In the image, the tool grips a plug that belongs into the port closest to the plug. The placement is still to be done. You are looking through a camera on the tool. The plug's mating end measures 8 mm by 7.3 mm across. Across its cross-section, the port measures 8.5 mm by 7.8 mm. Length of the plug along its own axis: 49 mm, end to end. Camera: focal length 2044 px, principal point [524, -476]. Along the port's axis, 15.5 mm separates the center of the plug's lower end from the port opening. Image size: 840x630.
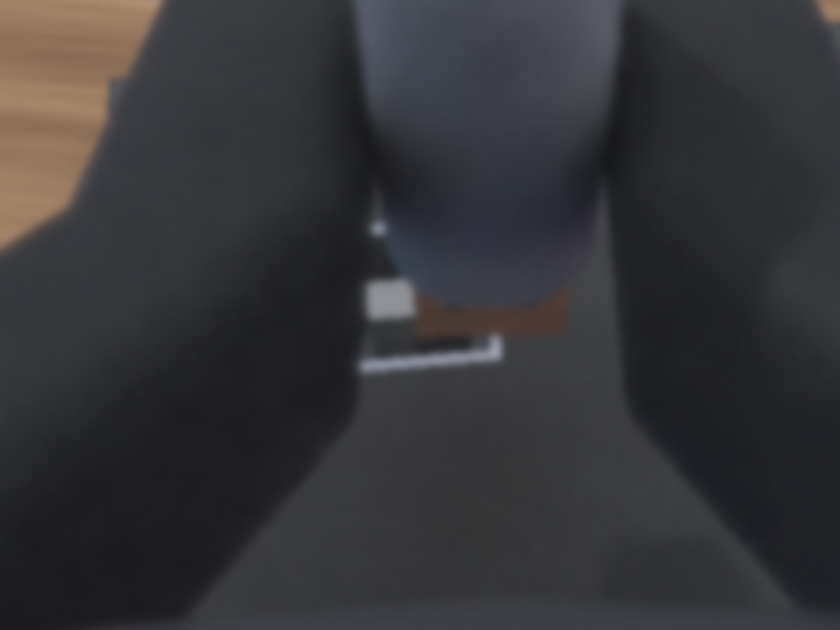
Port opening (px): [418, 292]
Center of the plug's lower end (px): [490, 269]
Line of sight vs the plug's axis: 18 degrees
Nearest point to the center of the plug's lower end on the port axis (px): [410, 201]
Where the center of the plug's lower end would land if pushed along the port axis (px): [491, 355]
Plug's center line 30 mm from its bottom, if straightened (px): [488, 36]
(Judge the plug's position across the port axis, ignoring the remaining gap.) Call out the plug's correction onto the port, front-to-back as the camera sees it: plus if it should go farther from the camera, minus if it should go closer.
+4 mm
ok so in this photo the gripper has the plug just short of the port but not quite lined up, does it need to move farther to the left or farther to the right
farther to the left
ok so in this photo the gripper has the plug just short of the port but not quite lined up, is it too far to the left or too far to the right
too far to the right
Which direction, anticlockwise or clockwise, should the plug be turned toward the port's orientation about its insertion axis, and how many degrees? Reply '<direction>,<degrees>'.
anticlockwise,4
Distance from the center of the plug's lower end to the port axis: 6 mm
